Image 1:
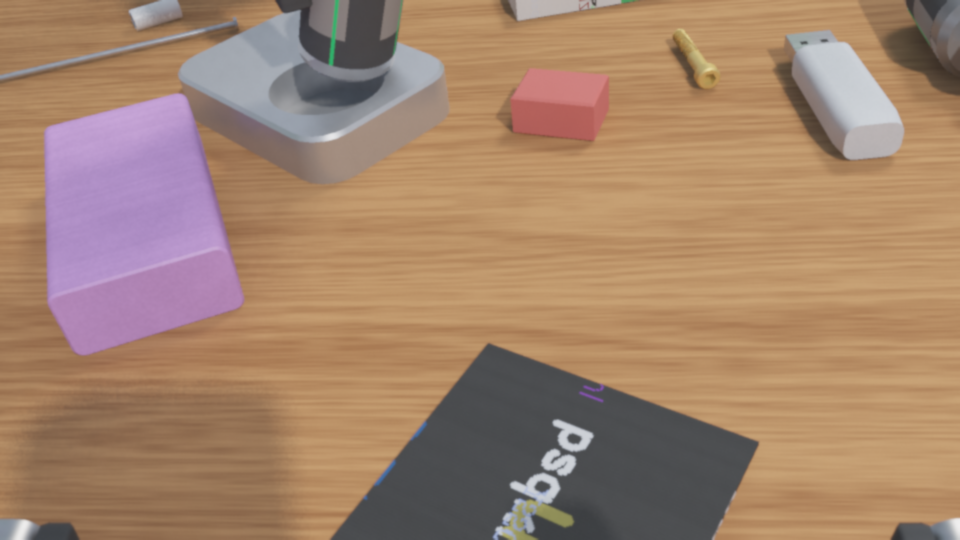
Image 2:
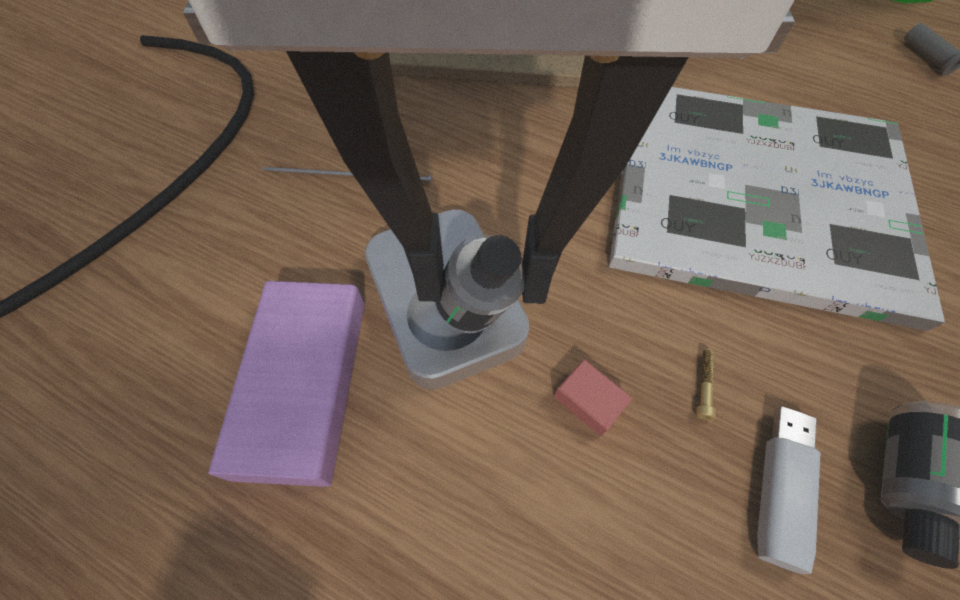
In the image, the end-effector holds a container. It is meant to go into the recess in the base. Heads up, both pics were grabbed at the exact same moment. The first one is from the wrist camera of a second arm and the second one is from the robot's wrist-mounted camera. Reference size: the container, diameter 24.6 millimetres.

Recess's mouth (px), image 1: (326, 84)
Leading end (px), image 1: (346, 58)
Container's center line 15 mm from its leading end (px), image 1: (351, 7)
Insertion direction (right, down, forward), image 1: [0.09, 0.76, 0.65]
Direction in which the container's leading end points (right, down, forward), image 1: [-0.20, 0.68, 0.71]
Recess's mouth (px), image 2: (447, 313)
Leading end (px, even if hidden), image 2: (466, 301)
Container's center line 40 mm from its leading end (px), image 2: (494, 263)
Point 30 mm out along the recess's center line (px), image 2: (442, 270)
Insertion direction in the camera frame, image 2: [0.00, 0.48, 0.88]
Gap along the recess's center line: 4 mm
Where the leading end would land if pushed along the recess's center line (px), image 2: (466, 306)
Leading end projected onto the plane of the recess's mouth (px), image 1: (349, 72)

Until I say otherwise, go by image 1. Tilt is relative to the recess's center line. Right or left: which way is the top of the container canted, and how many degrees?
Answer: Right, 15 degrees

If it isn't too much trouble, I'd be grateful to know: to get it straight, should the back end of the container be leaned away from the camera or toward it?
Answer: Away

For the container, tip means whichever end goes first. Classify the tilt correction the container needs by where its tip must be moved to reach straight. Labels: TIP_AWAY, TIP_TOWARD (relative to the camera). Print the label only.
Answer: TIP_TOWARD

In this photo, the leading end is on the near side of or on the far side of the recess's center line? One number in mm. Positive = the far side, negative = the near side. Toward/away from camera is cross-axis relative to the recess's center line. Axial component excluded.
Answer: 4

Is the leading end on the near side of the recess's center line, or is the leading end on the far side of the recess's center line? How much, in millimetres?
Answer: Far side, 4 mm

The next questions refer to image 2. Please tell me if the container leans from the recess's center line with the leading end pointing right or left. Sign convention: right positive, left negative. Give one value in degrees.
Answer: -12

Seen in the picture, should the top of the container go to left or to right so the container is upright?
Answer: left
